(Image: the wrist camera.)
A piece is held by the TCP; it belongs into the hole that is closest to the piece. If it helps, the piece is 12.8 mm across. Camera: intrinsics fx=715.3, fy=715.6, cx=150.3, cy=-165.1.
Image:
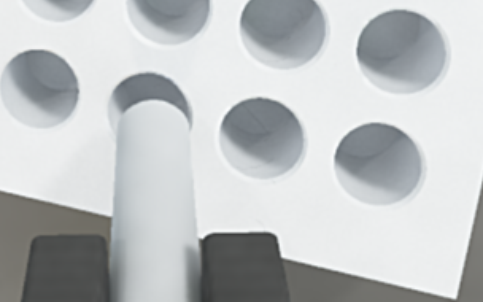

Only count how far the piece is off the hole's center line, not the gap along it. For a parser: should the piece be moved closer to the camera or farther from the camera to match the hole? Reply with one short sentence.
It should be moved farther from the camera.

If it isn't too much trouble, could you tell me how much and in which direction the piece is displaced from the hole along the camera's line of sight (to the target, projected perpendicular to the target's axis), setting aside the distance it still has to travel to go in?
1 mm toward the camera

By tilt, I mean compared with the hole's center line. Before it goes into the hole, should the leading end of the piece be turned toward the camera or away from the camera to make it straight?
away

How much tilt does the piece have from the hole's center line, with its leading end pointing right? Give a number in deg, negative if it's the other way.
-10.4

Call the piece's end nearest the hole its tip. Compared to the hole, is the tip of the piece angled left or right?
Left.

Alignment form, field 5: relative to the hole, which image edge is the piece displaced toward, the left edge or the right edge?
Right edge
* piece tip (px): x=152, y=126
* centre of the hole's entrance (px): x=147, y=115
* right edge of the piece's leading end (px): x=184, y=132
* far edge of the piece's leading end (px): x=145, y=152
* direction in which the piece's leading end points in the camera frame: [-0.01, -0.33, 0.94]
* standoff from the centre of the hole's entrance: 6 mm
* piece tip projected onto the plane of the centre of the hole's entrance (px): x=156, y=111
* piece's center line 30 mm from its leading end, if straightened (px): x=127, y=230
